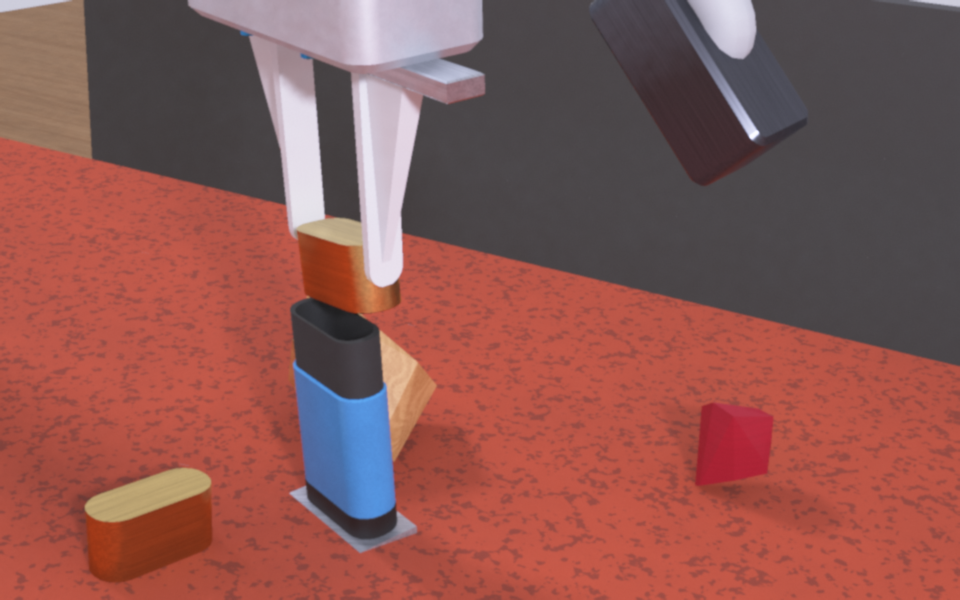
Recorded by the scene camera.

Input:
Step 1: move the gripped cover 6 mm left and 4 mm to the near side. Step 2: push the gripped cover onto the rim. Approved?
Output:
No. Swing the gripped cover's back end 9° to the near side, pivoting on its leading end. Then make that move, and guide it straight on.

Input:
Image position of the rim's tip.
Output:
[333, 319]

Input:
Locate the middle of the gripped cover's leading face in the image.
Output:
[351, 297]

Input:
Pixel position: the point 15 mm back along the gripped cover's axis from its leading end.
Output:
[346, 251]

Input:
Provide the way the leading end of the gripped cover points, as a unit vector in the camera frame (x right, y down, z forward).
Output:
[0.08, 0.95, 0.30]

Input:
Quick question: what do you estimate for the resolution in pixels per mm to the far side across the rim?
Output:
1.4

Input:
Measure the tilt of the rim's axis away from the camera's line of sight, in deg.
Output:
64°

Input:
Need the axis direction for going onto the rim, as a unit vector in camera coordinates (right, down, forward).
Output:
[0.04, 0.90, 0.44]

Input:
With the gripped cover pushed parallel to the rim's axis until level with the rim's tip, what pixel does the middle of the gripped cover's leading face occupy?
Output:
[353, 311]

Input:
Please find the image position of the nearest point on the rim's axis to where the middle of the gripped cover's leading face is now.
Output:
[332, 305]

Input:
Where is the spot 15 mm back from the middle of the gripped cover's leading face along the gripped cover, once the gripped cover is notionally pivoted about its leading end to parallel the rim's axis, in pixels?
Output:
[348, 254]
